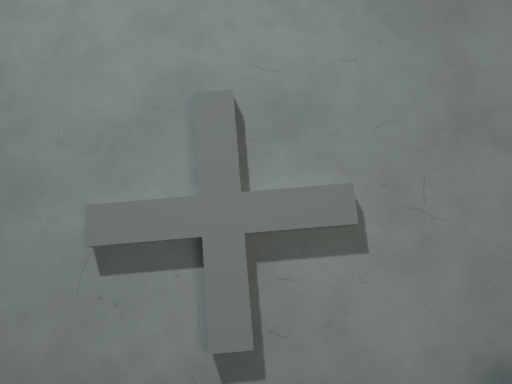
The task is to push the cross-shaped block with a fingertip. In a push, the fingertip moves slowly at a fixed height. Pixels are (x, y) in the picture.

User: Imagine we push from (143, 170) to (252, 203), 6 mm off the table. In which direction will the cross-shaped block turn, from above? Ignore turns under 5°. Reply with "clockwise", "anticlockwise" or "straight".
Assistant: clockwise
